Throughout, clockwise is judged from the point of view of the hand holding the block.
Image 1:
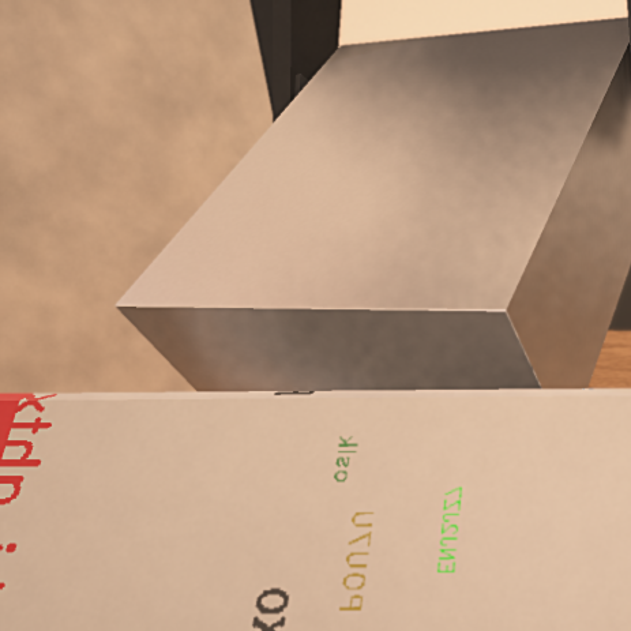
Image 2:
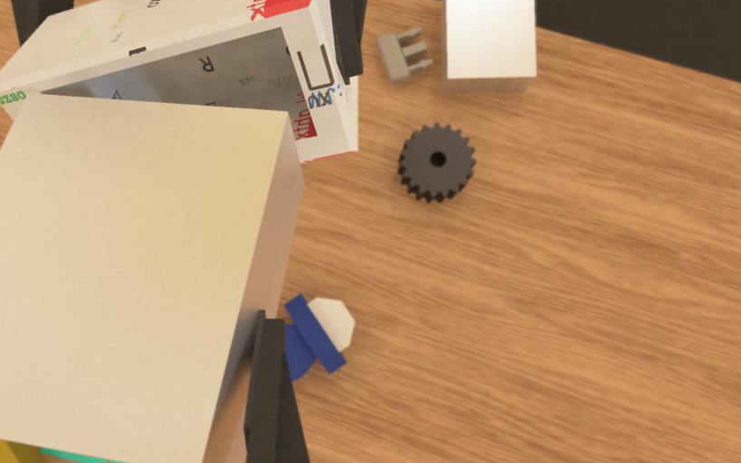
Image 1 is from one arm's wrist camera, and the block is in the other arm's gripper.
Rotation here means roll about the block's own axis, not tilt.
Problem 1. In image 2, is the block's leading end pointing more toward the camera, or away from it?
away
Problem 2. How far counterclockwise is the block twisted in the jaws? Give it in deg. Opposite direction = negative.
6.7
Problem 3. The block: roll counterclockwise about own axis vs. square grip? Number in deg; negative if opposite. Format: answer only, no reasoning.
6.7
